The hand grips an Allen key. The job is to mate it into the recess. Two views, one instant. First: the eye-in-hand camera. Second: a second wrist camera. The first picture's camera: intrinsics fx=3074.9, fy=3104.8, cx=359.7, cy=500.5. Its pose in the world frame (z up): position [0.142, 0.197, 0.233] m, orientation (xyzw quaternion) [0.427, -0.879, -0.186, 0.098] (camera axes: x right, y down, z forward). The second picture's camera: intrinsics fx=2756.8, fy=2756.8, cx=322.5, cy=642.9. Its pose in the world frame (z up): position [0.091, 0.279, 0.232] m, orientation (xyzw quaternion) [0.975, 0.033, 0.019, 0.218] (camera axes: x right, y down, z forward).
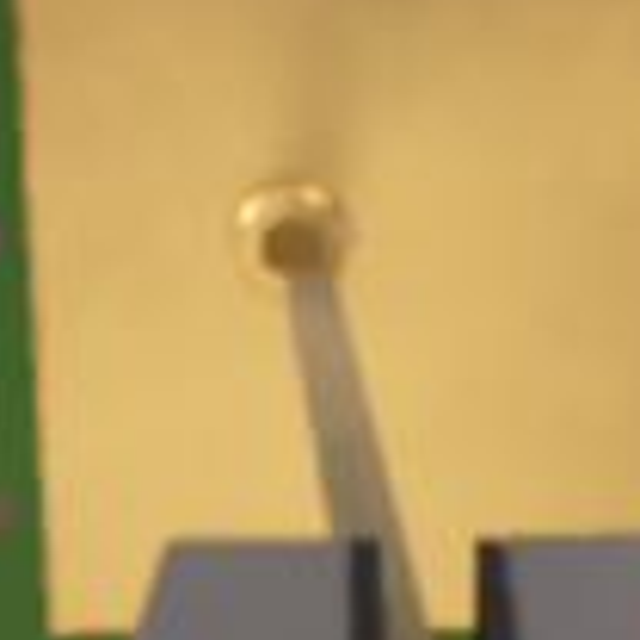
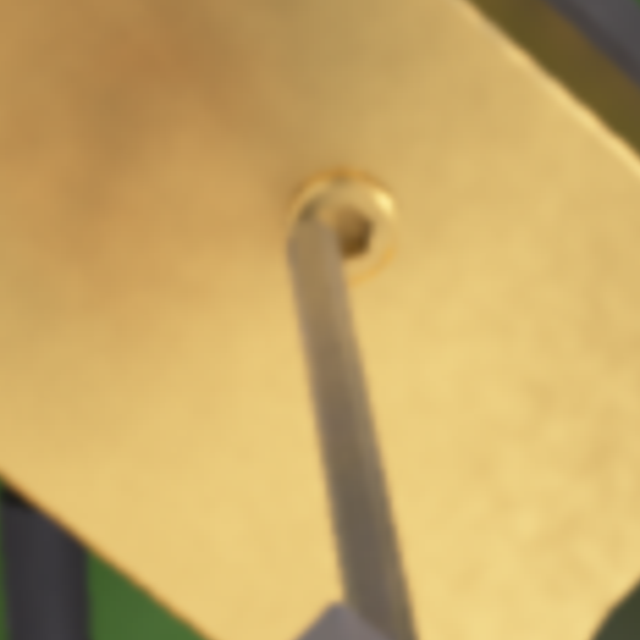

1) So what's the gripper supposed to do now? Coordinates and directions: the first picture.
Swing the Allen key's back end 3° to the left and 7° further from the camera, pivoting on its tip. Move the Allen key 1.1 mm to the left and 1.7 mm nearer to the camera. Then slide it straight in.
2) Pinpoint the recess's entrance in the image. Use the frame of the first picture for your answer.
[291, 247]
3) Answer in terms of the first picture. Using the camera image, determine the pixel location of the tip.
[310, 292]
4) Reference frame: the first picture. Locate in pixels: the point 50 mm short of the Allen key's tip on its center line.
[380, 594]
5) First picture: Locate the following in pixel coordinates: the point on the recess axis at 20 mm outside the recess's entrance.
[288, 389]
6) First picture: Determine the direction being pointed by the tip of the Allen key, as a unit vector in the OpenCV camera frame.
[-0.07, -0.29, 0.95]
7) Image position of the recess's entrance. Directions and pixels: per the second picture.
[342, 233]
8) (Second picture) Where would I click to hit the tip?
[310, 239]
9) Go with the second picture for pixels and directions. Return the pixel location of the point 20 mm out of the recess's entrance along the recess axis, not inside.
[353, 346]
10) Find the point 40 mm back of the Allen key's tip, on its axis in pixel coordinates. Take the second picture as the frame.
[377, 603]
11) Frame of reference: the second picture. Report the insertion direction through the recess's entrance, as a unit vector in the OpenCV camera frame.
[-0.02, -0.43, 0.90]
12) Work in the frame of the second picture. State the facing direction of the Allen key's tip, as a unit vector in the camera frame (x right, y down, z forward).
[-0.08, -0.54, 0.84]
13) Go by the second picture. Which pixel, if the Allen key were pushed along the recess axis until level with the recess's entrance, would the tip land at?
[309, 227]
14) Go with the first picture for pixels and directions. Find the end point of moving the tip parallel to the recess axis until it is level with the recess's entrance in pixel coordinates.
[310, 276]
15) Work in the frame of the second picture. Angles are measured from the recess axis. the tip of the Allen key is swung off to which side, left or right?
left
